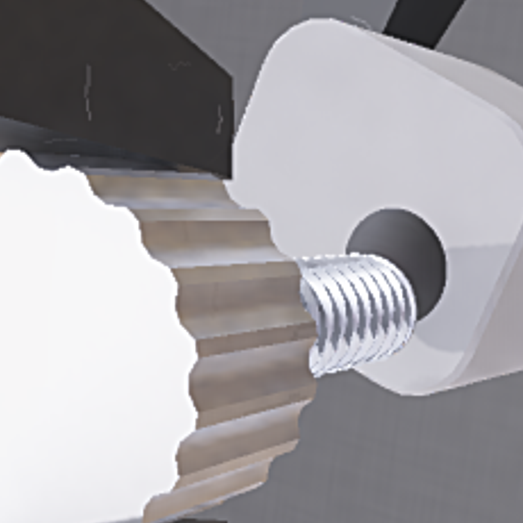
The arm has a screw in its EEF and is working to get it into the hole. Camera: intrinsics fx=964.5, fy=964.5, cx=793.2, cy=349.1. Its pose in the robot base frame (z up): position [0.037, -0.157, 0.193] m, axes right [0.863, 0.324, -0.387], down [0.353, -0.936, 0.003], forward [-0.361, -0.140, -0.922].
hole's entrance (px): (394, 267)
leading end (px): (371, 307)
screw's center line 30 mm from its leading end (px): (62, 353)
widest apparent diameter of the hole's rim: 119 px
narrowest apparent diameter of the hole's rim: 101 px
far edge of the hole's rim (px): (344, 271)
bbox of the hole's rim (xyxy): [344, 208, 446, 325]
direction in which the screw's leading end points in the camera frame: [0.20, -0.14, 0.97]
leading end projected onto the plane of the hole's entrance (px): (403, 304)
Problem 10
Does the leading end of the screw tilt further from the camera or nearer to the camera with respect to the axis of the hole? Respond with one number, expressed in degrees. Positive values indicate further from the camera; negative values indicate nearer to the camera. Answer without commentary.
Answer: 2
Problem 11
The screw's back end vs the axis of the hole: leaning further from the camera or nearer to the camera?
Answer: nearer
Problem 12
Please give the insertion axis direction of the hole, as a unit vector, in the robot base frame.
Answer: [-0.18, 0.05, -0.98]
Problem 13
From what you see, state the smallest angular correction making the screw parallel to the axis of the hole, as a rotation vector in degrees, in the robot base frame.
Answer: [-1, -2, 0]
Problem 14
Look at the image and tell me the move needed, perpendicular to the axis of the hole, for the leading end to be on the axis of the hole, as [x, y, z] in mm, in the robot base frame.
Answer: [-1.8, 3.1, 0.5]
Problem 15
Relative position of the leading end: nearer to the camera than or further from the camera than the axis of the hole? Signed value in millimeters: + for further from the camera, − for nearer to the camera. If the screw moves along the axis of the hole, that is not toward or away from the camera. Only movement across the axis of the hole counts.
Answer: -0.5
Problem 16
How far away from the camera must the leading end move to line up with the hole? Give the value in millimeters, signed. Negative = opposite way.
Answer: 0.5
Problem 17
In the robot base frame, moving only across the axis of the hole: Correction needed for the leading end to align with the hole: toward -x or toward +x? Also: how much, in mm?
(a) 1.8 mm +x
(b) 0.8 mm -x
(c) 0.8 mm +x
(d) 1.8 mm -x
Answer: d
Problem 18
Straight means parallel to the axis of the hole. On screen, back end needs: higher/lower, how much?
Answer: Higher, 2°
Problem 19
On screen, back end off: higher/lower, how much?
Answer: Lower, 2°
